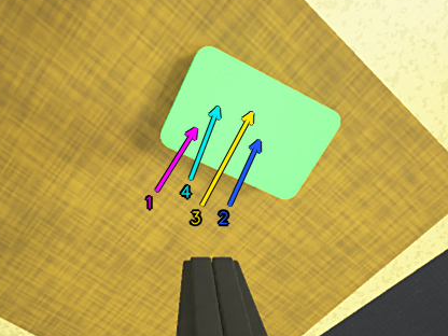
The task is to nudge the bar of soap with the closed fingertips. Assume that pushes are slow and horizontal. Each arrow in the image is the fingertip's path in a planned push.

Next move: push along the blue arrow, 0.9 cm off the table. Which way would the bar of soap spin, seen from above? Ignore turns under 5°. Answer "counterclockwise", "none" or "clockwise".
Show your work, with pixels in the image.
The push goes from [229, 204] to [258, 141].
In the image, it goes mostly up.
The center of mass is at [245, 125].
The push's line passes right of the center of mass.
Pushing up, right of the center of mass, turns it counterclockwise.
Answer: counterclockwise
